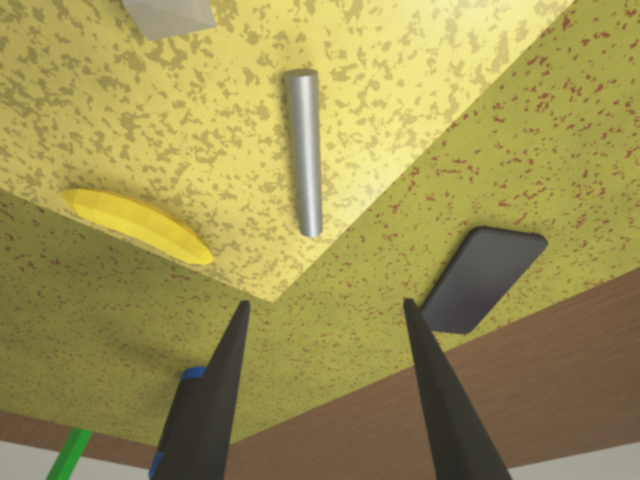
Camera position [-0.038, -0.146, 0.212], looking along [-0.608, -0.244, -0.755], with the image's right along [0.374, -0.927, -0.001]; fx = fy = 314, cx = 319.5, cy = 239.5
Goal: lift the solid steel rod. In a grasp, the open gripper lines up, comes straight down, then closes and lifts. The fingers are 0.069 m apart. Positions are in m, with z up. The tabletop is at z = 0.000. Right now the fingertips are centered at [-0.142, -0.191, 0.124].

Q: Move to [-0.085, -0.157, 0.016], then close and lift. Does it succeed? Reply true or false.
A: false
